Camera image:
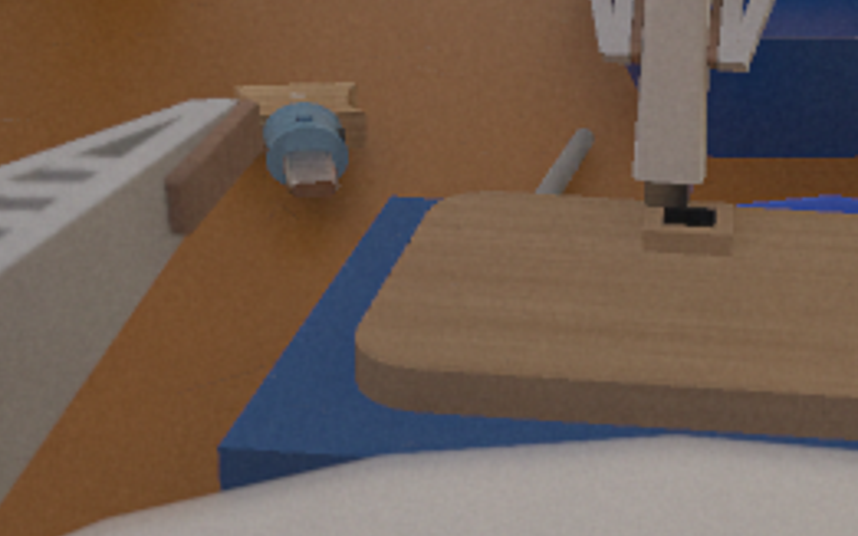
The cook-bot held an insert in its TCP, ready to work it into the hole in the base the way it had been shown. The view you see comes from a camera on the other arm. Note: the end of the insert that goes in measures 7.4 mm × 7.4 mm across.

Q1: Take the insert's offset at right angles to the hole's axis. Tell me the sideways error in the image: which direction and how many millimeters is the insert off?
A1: Left, 3.8 mm
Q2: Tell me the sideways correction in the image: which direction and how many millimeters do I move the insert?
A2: Right, 3.8 mm
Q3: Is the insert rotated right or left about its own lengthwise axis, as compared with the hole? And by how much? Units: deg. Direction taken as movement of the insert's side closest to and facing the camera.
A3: Hard to tell from this view: somewhere between 26 degrees left and 10 degrees right. A closer look or another angle would help.
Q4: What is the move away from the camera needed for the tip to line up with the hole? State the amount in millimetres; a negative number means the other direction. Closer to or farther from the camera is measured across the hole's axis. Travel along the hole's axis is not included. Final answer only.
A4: -5.9
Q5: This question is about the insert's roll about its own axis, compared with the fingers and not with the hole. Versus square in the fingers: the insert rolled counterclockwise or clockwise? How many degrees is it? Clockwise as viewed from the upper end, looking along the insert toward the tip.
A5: Hard to tell from this view: somewhere between 5 degrees clockwise and 30 degrees counterclockwise. I'd look again from closer, or from another side.
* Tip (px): [668, 199]
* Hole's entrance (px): [689, 216]
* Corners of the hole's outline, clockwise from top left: [666, 205], [715, 208], [714, 227], [663, 224]
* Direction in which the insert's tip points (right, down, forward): [-0.06, 0.93, 0.37]
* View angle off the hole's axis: 69 degrees
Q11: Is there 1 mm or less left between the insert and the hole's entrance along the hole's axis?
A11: Yes
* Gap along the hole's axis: 0.6 mm
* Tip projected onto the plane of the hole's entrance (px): [667, 202]
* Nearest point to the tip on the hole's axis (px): [689, 213]
